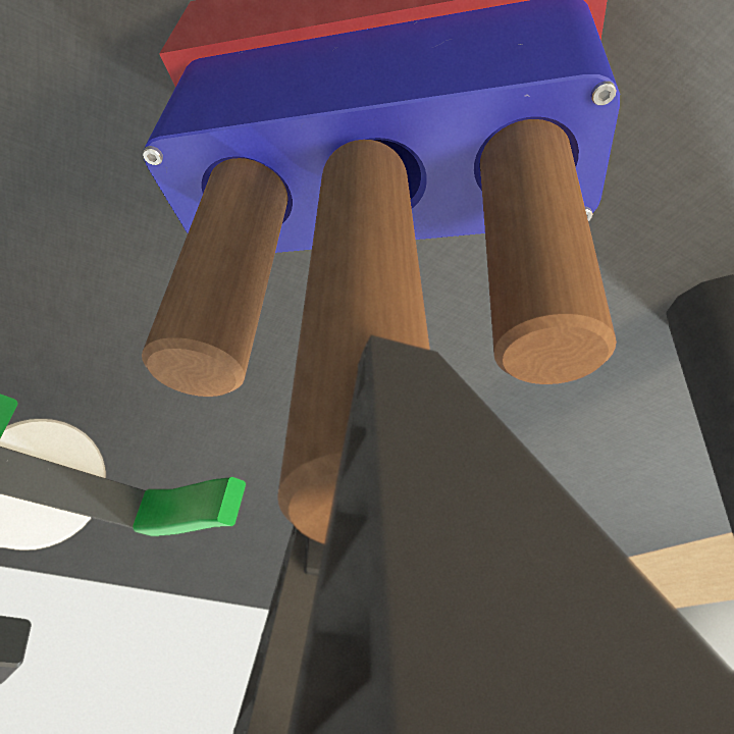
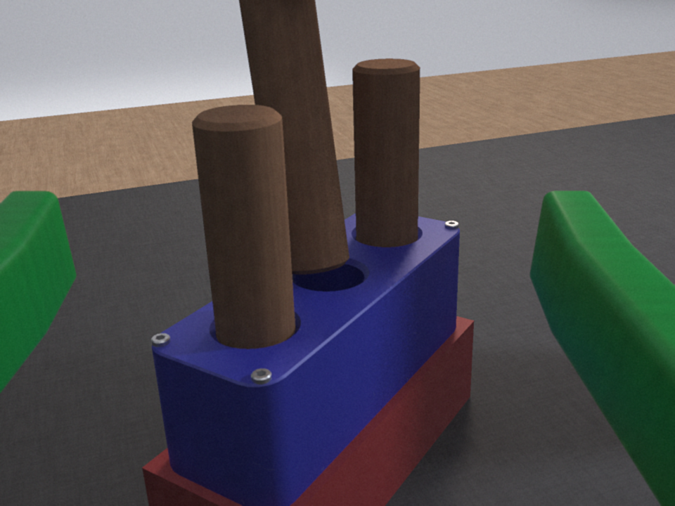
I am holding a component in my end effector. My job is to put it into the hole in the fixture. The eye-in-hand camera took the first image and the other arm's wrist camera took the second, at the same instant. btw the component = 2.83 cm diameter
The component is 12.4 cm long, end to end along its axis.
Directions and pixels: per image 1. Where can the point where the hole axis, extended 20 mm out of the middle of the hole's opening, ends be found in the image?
[375, 220]
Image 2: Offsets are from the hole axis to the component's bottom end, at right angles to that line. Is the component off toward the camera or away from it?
toward
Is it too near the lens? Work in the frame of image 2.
Yes
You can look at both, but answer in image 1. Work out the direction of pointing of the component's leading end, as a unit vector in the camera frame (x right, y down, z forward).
[0.00, -0.69, 0.73]
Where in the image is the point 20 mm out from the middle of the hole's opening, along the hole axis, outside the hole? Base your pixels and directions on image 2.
[327, 227]
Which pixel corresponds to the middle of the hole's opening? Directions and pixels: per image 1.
[378, 181]
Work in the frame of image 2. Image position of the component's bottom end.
[315, 266]
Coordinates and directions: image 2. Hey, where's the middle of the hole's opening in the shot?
[329, 273]
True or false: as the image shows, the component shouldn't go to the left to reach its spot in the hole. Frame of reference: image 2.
True
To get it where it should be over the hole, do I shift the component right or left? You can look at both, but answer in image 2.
right
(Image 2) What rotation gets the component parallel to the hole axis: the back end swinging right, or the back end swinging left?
Right
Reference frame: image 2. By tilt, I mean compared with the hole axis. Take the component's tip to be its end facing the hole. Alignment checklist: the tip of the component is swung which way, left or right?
right
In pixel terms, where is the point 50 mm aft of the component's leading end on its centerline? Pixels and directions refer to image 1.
[364, 263]
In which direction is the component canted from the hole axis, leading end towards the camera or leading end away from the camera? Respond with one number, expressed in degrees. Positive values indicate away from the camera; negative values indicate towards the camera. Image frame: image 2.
-12
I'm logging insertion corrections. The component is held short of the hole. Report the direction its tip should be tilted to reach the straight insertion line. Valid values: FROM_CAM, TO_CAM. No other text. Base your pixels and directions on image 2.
FROM_CAM
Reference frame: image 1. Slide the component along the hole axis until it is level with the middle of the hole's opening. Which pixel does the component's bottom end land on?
[365, 172]
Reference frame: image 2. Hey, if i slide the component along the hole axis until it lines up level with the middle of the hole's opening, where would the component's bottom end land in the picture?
[315, 274]
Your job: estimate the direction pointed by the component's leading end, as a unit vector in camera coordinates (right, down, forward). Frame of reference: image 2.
[0.13, 0.97, 0.21]
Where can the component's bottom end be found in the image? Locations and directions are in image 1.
[364, 180]
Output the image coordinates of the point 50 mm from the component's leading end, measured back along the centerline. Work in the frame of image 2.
[297, 142]
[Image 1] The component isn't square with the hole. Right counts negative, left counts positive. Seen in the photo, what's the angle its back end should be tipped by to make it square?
3°
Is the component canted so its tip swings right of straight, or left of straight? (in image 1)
Left
